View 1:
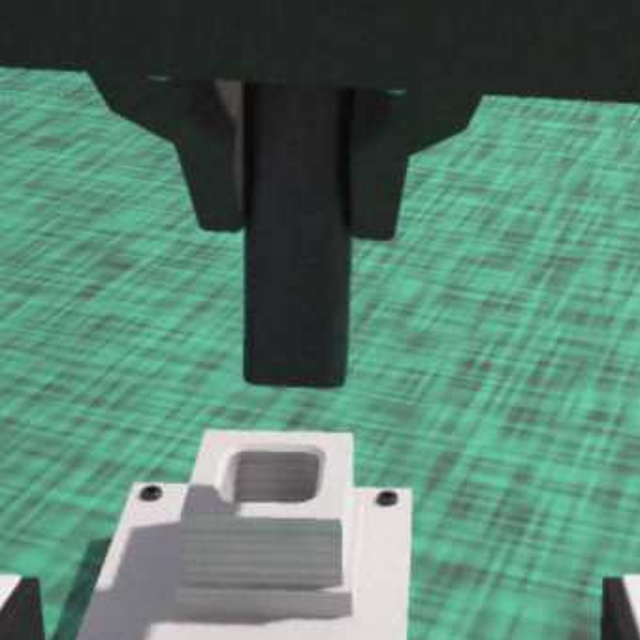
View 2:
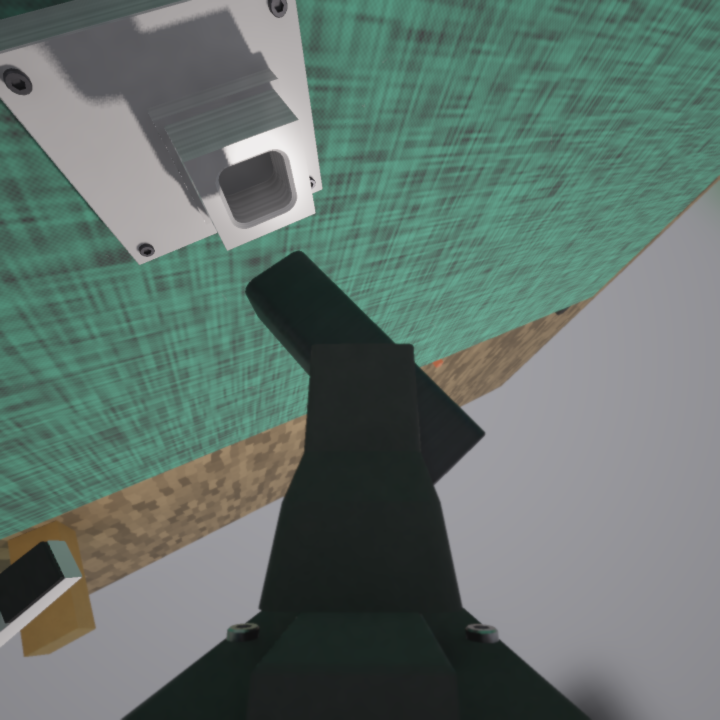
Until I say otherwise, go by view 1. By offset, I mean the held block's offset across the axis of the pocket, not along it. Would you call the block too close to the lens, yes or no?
Yes

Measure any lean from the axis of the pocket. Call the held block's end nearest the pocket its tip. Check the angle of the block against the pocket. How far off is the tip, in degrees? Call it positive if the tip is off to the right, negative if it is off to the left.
-4°

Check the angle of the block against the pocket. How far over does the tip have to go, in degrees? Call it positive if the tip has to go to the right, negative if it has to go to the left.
+4°

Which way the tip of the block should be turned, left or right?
It should be turned to the right.

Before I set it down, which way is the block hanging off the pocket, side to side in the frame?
Right

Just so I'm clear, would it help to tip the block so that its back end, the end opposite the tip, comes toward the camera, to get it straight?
Yes

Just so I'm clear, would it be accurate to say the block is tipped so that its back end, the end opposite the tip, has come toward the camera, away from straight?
No

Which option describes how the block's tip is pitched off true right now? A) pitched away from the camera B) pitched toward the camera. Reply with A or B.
B
